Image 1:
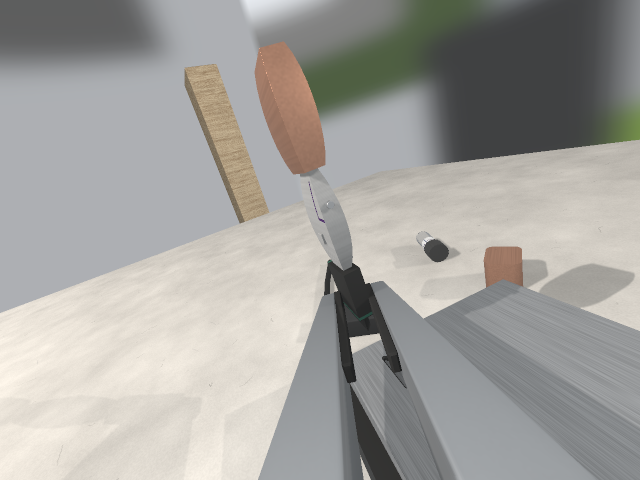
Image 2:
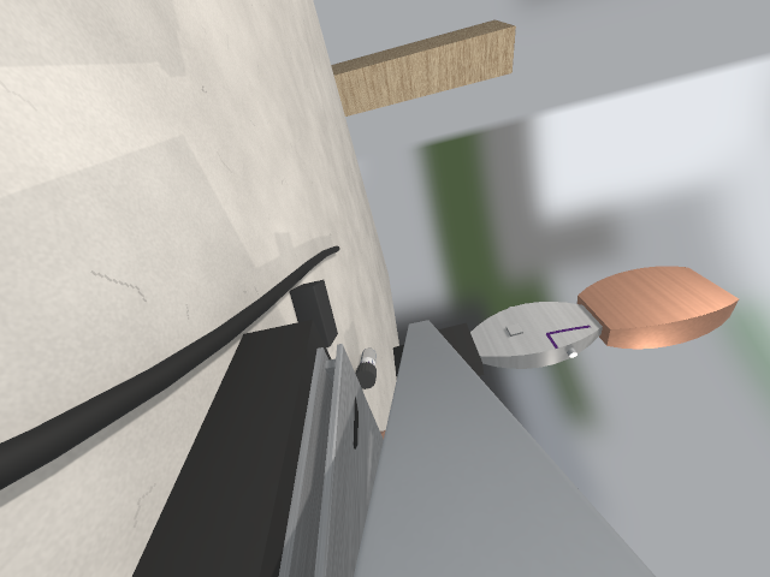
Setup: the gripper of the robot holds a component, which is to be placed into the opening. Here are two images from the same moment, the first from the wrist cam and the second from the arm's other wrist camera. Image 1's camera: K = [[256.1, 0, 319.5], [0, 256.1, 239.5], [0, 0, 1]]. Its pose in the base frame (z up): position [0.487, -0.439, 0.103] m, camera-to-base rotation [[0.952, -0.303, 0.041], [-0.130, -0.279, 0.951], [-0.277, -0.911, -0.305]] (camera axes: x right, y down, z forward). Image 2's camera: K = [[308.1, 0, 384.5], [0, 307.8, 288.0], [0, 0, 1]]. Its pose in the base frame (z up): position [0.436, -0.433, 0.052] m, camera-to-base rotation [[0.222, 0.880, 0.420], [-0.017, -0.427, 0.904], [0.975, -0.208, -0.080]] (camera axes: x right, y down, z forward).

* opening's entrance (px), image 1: [397, 369]
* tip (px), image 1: [362, 320]
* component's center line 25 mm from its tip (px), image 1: [341, 262]
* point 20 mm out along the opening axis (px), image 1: [386, 321]
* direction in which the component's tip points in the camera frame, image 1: [0.34, 0.89, 0.31]
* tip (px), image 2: [395, 366]
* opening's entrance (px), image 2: [356, 423]
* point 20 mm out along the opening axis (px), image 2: [428, 410]
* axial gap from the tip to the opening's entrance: 0.0130 m
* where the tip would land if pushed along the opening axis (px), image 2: [354, 374]
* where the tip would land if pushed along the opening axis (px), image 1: [369, 347]

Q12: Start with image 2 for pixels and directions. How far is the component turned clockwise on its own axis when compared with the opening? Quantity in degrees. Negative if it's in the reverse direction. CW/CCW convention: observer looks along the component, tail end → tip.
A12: -1

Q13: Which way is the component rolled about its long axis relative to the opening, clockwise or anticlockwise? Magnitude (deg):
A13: 1° anticlockwise

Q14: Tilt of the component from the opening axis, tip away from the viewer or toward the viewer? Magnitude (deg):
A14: 3° away

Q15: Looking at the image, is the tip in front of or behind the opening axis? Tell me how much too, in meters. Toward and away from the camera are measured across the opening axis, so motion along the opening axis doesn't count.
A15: 0.0061 m behind

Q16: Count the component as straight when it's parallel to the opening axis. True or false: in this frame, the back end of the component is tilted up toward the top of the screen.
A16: True

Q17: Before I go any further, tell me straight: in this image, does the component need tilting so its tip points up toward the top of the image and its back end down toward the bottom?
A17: Yes

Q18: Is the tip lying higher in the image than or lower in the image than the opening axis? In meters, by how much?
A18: 0.0134 m higher
